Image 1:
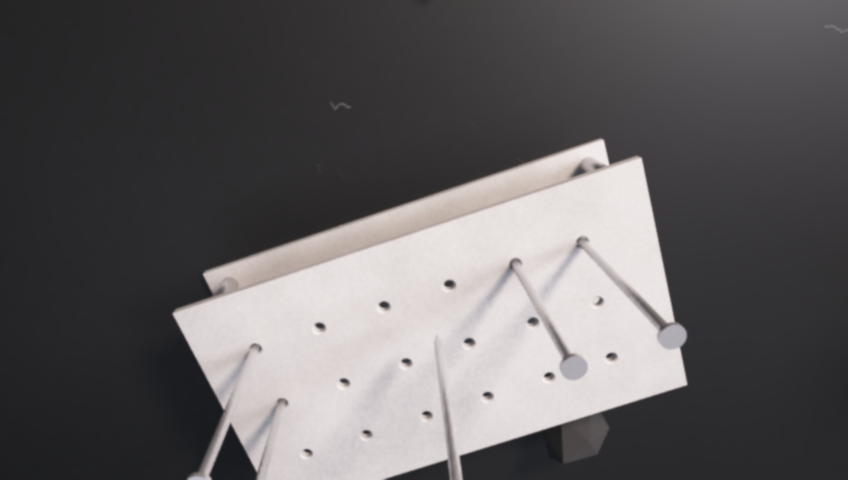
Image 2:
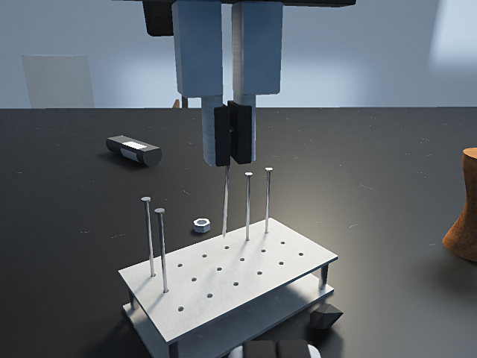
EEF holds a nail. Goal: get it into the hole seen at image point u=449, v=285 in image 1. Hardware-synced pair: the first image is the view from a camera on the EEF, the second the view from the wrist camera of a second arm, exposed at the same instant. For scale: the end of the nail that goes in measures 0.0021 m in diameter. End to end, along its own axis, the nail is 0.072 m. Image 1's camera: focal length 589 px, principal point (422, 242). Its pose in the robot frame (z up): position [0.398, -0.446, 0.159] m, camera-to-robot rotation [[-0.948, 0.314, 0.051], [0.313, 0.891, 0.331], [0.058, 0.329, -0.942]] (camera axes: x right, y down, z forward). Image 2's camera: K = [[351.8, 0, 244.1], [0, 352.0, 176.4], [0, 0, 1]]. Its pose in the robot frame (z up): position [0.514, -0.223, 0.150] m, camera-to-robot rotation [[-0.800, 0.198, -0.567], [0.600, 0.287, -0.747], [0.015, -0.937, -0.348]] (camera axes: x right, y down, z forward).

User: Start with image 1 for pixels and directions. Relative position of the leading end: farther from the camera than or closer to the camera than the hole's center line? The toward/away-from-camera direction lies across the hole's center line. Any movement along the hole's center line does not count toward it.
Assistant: Farther
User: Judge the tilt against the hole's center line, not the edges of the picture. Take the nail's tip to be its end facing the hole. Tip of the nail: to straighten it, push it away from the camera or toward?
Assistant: Away
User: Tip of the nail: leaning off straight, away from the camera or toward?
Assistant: Toward
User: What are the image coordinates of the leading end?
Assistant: (437, 334)
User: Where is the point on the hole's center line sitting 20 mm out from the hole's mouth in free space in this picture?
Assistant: (458, 323)
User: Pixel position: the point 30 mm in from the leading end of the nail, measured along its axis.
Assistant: (450, 435)
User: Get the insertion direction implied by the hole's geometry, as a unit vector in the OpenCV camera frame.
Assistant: [-0.06, -0.33, 0.94]
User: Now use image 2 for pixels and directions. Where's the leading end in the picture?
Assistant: (223, 238)
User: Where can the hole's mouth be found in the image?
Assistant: (226, 247)
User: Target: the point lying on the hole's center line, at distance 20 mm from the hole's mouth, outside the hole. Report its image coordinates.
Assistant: (226, 219)
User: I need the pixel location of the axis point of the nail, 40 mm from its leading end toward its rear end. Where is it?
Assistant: (226, 182)
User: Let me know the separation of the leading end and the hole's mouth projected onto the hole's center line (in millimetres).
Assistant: 11.5 mm
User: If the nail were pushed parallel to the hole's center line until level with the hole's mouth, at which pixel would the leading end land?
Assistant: (223, 254)
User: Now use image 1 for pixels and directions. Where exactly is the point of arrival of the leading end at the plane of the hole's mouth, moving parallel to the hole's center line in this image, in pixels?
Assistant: (433, 312)
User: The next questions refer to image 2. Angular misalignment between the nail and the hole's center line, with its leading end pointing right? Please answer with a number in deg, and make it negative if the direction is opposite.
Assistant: -3
